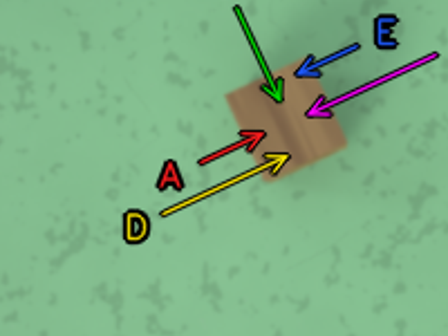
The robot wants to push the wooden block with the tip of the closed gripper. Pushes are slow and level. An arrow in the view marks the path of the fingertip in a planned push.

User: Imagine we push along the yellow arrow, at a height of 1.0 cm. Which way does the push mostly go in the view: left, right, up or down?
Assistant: right

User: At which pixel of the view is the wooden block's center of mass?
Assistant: (289, 122)

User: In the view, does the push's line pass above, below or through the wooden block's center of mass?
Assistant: Below it

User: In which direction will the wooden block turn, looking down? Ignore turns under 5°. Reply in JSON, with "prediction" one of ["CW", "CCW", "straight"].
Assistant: {"prediction": "CCW"}
